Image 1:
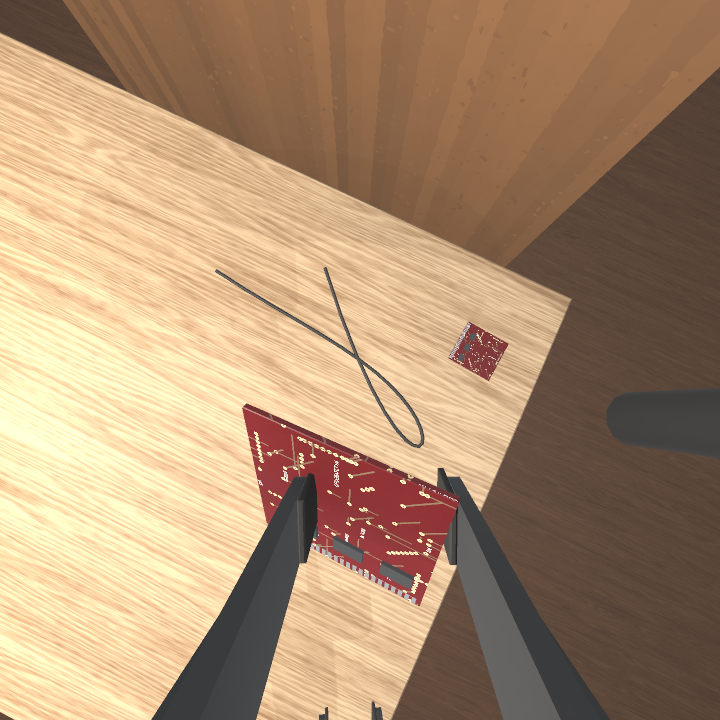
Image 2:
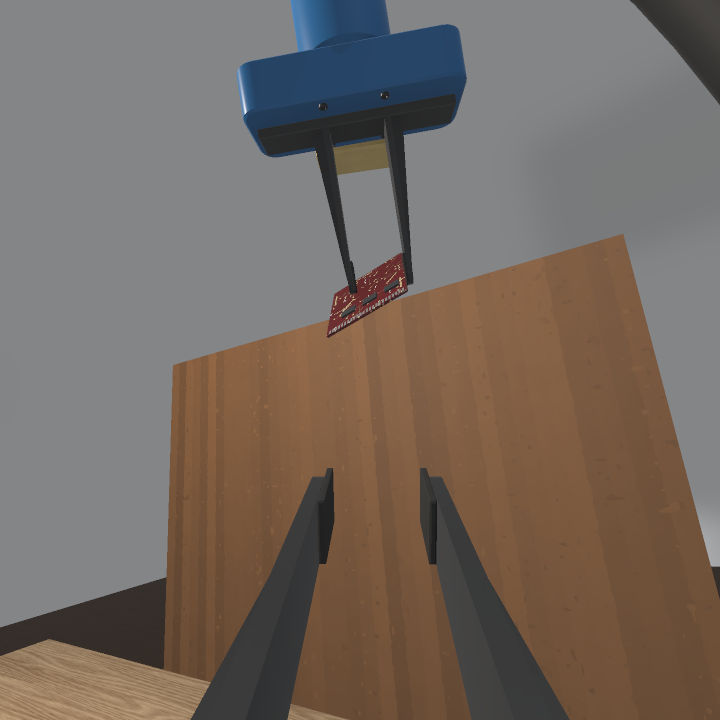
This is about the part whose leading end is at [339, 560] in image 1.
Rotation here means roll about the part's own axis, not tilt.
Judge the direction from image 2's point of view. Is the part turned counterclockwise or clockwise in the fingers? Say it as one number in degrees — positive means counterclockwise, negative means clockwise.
25
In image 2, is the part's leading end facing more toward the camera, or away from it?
toward
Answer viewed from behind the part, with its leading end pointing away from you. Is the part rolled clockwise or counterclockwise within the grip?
clockwise
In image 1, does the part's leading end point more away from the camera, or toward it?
away
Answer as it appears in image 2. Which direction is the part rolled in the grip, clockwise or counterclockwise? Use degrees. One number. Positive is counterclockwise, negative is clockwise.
25
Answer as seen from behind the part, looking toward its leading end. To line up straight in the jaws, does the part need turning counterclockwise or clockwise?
counterclockwise
